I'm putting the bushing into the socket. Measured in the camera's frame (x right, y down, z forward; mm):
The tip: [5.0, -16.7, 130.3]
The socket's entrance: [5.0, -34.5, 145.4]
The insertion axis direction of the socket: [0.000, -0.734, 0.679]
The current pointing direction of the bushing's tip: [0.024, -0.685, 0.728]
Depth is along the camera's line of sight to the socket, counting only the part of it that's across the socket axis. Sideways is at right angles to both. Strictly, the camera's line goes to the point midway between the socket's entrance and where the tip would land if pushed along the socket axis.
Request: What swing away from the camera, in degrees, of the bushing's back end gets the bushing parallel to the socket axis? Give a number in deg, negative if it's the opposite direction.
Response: 4
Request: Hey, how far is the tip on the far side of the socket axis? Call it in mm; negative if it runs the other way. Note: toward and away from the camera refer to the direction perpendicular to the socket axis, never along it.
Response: 1.0
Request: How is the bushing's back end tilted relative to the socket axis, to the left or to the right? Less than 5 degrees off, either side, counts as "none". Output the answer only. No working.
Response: none
